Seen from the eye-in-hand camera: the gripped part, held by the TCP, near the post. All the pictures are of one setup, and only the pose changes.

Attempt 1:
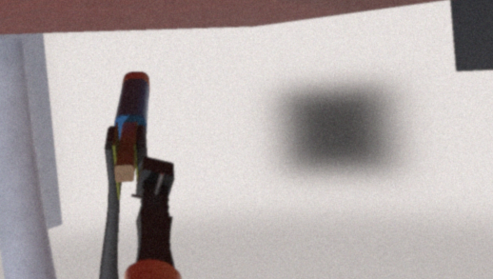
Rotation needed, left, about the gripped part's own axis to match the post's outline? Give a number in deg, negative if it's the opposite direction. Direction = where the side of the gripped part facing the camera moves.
17
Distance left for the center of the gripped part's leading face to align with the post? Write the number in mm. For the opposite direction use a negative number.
10.5
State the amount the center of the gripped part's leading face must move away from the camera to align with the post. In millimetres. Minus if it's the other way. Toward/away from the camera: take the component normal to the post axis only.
3.3
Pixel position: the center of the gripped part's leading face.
[155, 172]
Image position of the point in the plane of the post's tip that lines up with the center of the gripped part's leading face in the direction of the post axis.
[155, 167]
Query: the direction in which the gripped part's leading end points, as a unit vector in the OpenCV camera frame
[-0.02, -0.31, 0.95]

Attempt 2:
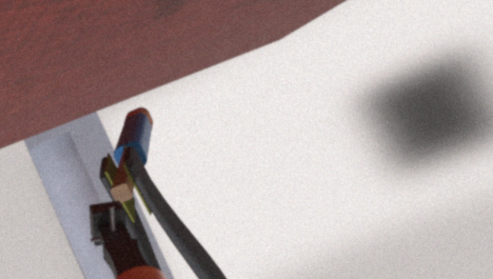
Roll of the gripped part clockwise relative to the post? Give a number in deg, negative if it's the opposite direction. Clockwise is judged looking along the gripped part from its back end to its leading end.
22
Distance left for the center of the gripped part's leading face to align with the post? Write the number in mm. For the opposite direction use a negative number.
-3.3
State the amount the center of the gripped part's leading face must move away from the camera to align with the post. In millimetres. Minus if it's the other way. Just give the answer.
-2.8
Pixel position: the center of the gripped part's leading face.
[105, 217]
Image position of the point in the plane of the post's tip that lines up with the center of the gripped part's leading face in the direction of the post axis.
[110, 198]
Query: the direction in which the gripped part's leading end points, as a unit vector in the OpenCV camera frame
[-0.29, -0.05, 0.95]

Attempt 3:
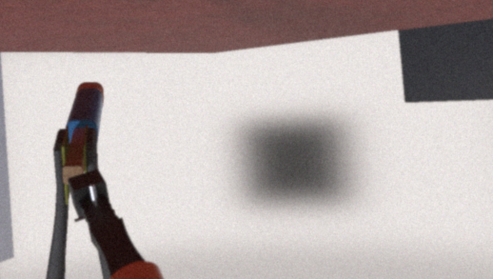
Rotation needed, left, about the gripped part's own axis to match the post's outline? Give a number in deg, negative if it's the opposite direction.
-8
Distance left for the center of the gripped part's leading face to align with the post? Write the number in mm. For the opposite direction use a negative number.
5.0
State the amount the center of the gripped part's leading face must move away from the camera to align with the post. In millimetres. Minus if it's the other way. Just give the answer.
-0.3
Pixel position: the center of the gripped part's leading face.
[85, 187]
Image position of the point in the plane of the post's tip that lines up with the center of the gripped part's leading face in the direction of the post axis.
[87, 178]
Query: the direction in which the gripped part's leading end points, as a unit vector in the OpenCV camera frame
[-0.39, -0.24, 0.89]

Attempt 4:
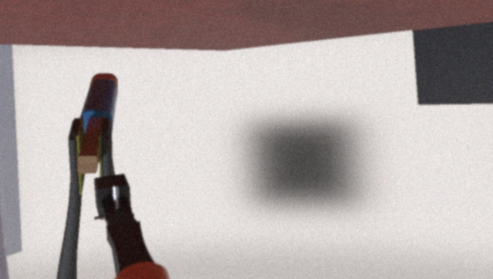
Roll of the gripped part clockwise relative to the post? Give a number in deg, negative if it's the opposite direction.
-3
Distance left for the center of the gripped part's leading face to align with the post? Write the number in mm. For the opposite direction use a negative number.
8.8
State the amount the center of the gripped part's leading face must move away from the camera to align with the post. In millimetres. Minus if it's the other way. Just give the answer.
-7.0
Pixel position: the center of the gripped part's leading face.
[110, 189]
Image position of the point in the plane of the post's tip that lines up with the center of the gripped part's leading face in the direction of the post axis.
[110, 187]
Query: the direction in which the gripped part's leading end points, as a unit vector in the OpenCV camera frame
[-0.27, -0.22, 0.94]

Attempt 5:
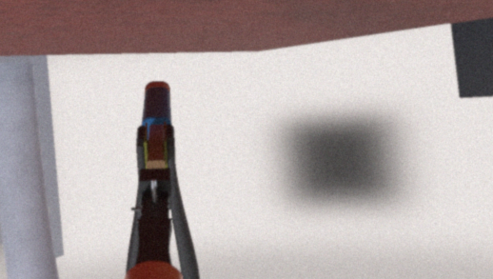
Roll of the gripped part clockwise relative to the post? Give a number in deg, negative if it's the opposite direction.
0
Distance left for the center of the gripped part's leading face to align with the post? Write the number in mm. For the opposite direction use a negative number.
0.0
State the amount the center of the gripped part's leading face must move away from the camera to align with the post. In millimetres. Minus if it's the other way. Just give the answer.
0.0
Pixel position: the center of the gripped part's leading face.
[155, 182]
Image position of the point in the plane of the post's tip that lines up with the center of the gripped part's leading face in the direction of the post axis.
[155, 168]
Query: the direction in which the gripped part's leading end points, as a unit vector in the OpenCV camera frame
[-0.02, -0.25, 0.97]

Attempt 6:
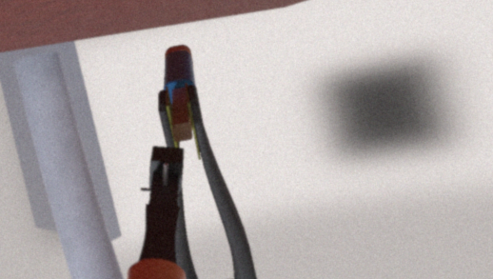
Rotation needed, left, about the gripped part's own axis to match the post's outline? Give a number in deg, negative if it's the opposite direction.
14
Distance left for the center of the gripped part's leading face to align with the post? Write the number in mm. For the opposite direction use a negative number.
-5.1
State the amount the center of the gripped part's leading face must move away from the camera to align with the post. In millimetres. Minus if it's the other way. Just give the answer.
-7.6
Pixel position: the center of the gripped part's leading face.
[167, 159]
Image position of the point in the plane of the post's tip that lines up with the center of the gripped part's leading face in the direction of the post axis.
[167, 152]
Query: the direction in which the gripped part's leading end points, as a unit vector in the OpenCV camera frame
[0.05, -0.39, 0.92]

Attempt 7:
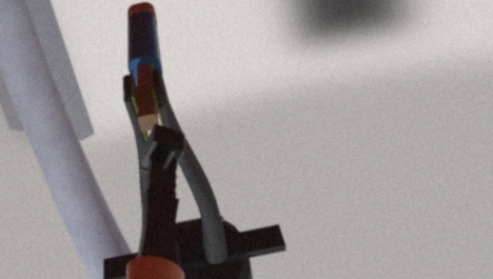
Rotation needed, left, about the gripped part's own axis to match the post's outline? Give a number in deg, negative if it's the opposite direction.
34
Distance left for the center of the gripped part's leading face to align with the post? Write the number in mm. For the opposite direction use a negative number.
4.8
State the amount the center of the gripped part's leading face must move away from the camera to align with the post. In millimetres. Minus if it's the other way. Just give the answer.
-0.5
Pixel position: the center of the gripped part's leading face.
[164, 139]
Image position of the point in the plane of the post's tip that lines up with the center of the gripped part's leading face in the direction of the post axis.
[162, 122]
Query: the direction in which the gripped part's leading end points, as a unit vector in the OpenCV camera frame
[0.03, -0.51, 0.86]
